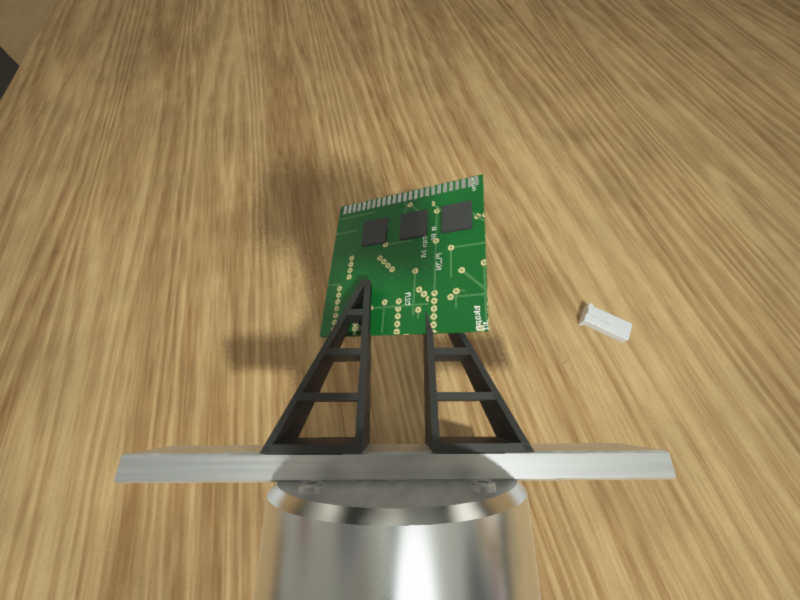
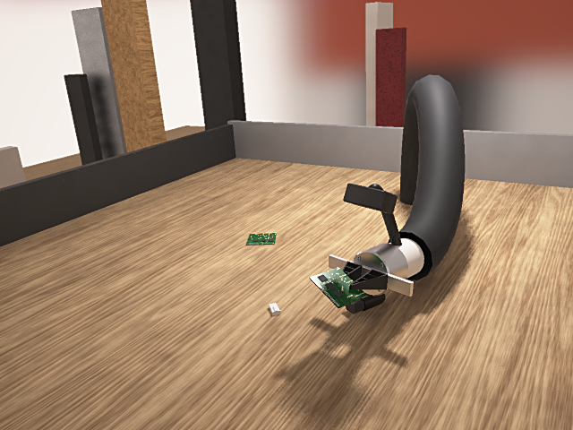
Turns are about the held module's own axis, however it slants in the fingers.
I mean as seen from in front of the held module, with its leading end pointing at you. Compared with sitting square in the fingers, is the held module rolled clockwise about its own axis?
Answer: yes

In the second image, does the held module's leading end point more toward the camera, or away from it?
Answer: toward

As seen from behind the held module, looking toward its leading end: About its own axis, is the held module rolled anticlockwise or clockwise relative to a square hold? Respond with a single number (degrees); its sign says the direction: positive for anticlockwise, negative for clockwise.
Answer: 23

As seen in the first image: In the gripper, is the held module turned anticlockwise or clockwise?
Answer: anticlockwise

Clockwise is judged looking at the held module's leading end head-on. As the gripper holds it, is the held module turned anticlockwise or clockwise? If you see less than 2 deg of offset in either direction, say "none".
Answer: clockwise
